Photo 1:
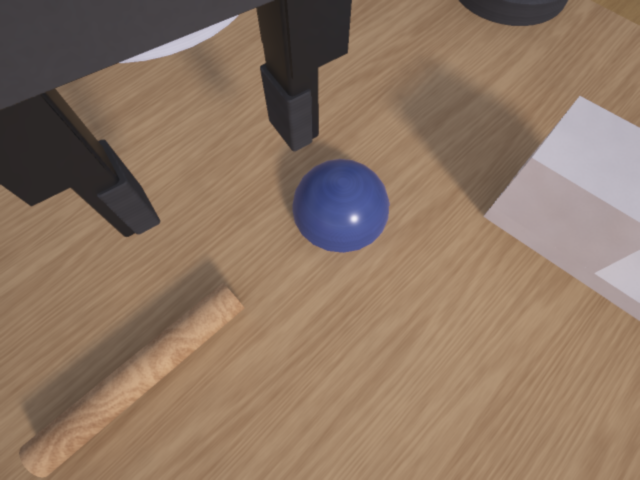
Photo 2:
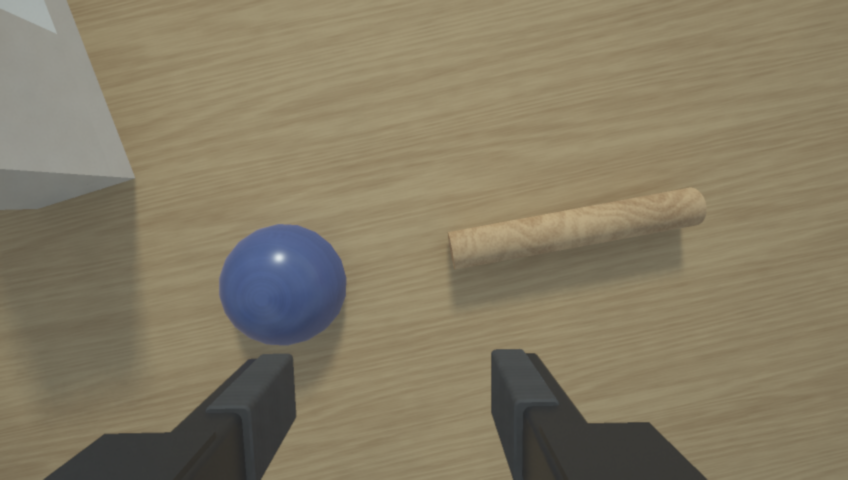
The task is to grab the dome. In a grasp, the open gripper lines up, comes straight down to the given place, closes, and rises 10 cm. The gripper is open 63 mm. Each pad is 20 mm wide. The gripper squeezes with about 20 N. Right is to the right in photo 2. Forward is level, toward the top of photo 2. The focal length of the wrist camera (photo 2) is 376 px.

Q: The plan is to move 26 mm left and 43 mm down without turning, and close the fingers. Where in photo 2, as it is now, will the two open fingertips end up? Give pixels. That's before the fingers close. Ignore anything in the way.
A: [267, 338] and [412, 335]

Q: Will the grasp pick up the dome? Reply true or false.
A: false

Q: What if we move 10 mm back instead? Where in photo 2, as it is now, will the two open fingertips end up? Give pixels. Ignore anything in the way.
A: [296, 416] and [490, 412]

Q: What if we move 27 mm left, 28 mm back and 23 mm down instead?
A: [248, 425] and [409, 421]

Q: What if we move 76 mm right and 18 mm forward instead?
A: [532, 332] and [729, 328]

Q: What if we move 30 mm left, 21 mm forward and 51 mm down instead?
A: [264, 285] and [404, 282]

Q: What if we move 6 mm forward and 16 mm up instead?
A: [276, 392] and [501, 387]
